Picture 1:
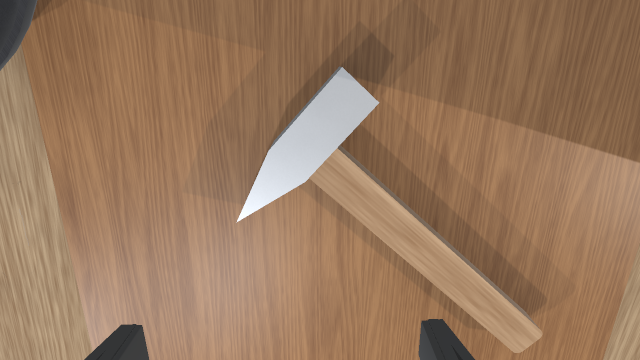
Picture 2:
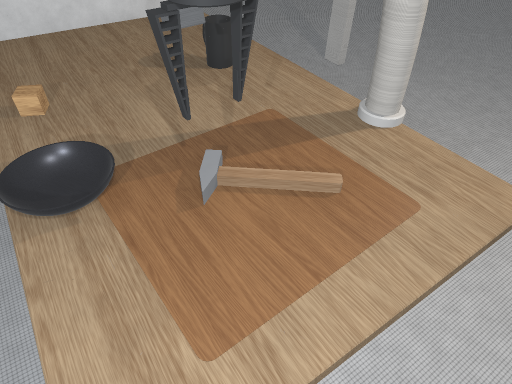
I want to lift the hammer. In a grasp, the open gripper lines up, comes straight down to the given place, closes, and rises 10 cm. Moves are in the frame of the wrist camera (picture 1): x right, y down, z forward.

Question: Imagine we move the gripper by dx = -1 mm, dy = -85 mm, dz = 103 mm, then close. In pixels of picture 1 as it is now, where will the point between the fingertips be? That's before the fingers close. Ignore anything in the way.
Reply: (300, 101)

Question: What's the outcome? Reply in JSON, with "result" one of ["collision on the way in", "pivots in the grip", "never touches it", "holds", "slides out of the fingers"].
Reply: {"result": "collision on the way in"}

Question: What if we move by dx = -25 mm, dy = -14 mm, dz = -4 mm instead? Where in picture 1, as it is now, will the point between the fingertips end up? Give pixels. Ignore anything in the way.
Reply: (181, 291)

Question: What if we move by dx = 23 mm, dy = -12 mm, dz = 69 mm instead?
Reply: (349, 245)

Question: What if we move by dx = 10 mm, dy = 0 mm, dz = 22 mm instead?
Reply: (320, 306)

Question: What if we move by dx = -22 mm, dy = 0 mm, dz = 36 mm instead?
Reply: (233, 294)

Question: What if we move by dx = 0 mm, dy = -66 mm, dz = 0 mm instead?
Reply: (283, 86)

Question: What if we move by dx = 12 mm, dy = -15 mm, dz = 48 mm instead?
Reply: (326, 248)

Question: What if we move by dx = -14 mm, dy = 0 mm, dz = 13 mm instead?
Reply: (240, 320)
